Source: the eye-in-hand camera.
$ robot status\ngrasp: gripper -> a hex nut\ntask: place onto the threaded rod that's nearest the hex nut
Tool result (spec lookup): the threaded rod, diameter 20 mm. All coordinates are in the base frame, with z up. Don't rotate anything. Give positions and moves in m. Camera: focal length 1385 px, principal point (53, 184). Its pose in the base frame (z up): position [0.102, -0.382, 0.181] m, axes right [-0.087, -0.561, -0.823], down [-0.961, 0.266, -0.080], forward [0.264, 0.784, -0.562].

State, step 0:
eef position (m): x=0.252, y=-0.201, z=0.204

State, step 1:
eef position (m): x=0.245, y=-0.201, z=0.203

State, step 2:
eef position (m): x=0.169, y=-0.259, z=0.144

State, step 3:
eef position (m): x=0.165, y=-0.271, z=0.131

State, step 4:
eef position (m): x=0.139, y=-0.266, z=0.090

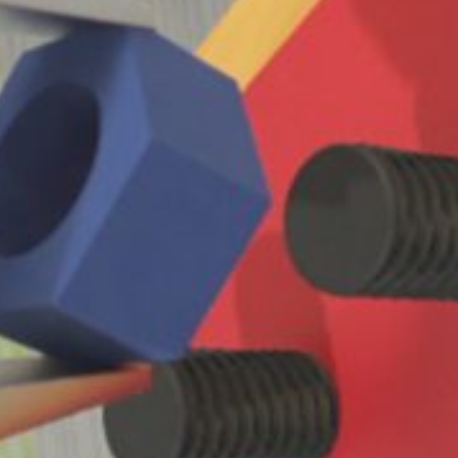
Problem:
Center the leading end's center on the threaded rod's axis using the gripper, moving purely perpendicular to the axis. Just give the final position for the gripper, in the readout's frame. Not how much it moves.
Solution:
x=0.142, y=-0.265, z=0.090

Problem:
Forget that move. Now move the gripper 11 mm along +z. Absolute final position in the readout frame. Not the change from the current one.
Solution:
x=0.139, y=-0.266, z=0.101
